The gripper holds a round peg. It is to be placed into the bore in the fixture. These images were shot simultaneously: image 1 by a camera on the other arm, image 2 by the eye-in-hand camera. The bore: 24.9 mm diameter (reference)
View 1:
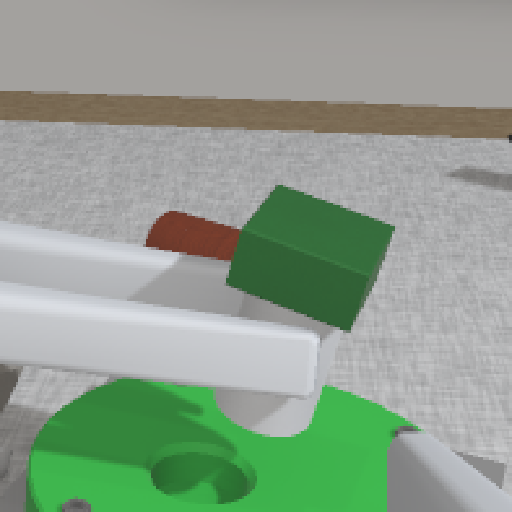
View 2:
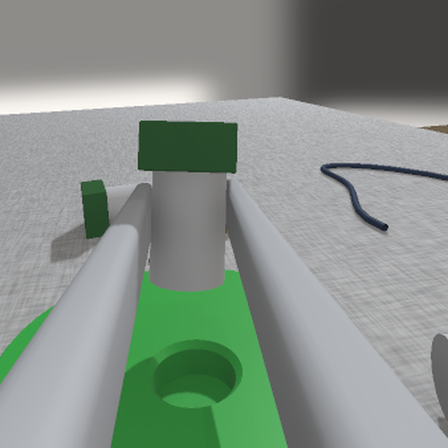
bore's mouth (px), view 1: [200, 472]
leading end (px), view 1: [262, 404]
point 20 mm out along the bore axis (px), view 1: [208, 403]
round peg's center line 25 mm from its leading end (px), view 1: [290, 320]
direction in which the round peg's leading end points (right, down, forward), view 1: [-0.22, 0.84, 0.49]
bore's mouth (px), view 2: [194, 369]
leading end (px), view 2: [186, 278]
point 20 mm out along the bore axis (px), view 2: [191, 306]
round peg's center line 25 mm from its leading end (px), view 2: [188, 201]
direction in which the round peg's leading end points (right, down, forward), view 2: [-0.03, 1.00, -0.06]
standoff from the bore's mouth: 22.0 mm
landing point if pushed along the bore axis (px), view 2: [189, 342]
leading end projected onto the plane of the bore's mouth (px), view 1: [252, 481]

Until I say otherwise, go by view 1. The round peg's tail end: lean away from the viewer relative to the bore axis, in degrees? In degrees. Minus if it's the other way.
-5

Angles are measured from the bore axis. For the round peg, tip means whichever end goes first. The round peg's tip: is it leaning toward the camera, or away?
away

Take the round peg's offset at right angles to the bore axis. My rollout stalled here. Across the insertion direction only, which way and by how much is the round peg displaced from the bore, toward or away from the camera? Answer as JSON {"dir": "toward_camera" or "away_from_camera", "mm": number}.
{"dir": "toward_camera", "mm": 0.8}

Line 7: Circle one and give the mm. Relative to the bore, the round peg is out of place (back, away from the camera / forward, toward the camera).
Forward, toward the camera, 0.8 mm

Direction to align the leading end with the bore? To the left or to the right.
left

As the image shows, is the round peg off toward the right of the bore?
Yes

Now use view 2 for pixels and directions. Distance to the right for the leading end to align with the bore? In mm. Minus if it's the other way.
+1.1
